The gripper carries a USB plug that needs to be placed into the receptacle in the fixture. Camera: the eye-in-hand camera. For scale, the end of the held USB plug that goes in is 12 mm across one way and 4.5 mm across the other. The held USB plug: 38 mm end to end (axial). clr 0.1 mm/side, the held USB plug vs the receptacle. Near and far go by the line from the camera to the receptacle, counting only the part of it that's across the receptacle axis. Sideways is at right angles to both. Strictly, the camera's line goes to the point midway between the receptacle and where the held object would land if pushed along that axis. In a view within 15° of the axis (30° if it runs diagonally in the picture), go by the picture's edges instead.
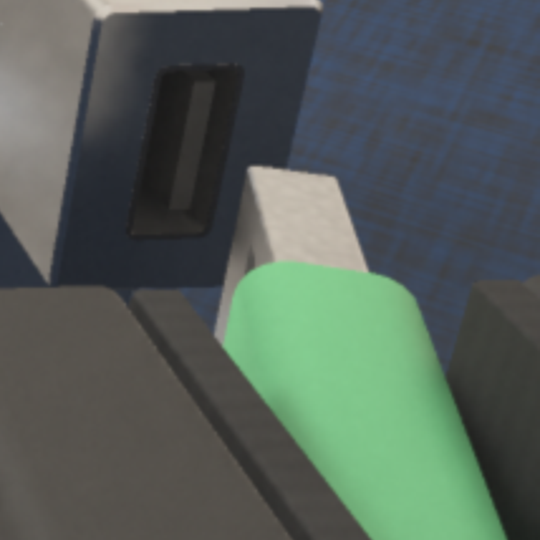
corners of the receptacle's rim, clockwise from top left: (162, 71), (239, 68), (204, 232), (130, 235)
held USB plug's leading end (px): (273, 260)
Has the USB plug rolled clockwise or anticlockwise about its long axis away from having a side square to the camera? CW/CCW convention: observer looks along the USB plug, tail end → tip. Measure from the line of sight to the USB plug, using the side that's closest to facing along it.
clockwise
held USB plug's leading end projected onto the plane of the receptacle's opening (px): (172, 145)
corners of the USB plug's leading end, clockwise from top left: (247, 162), (337, 175), (298, 354), (212, 340)
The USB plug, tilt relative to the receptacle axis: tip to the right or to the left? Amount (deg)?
right, 13°
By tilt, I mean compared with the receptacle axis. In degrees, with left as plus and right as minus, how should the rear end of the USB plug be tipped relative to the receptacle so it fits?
-13°
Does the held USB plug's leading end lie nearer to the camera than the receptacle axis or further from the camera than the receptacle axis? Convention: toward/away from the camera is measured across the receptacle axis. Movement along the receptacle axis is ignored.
nearer
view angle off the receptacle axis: 41°
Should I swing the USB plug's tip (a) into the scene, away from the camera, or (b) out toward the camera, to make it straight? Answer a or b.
b
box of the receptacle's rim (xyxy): [130, 68, 239, 235]
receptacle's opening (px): (183, 153)
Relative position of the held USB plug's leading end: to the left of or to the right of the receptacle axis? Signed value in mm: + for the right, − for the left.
-0.2
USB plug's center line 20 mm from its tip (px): (331, 480)
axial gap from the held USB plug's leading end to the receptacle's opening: 12.4 mm
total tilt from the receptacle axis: 21°
